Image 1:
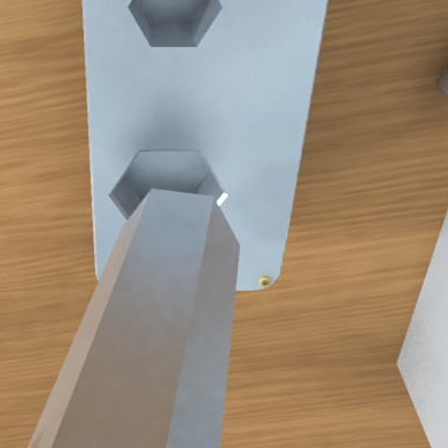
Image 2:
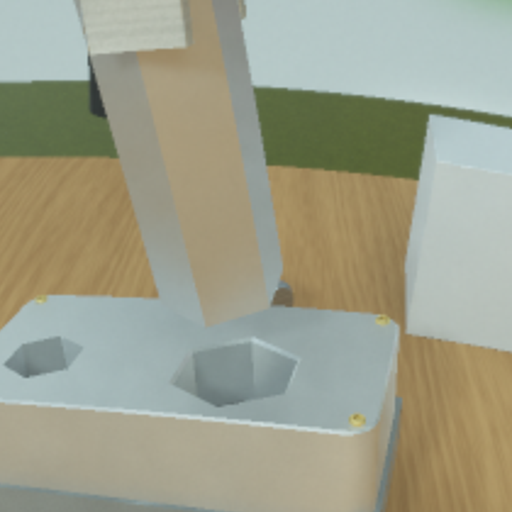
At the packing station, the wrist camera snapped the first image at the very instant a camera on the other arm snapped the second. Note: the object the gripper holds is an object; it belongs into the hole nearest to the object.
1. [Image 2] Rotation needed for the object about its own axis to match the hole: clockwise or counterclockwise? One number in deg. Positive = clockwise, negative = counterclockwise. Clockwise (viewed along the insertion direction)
-1

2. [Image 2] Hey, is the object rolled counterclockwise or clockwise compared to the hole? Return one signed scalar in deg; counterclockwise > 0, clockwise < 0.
-1

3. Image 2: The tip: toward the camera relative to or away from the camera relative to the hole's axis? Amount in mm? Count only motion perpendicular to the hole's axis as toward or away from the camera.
away, 2.4 mm

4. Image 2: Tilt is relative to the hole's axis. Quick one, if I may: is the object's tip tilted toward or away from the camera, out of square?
Away

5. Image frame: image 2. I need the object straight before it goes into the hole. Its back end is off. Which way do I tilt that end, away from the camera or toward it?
Away from the camera.

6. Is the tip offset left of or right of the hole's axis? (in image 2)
left

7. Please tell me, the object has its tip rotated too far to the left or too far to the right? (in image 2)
Too far to the right.

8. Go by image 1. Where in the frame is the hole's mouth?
[168, 195]

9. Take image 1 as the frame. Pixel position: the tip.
[179, 237]

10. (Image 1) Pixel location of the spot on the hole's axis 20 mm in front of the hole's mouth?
[172, 233]

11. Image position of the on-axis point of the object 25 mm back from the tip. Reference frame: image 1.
[164, 294]

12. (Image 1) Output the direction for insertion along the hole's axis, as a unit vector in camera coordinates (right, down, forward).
[-0.03, -0.53, 0.85]

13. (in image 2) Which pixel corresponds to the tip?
[222, 286]

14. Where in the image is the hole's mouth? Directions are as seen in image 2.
[235, 369]

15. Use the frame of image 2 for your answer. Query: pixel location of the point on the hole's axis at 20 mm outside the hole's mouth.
[231, 307]

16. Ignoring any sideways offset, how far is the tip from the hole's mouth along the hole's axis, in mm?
25.2 mm

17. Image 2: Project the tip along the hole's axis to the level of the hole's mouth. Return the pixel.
[228, 365]

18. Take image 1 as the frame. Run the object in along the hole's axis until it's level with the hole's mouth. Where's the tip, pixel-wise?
[174, 188]

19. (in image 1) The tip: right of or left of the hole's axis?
right

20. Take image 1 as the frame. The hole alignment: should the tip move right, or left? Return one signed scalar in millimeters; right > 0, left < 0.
-2.1
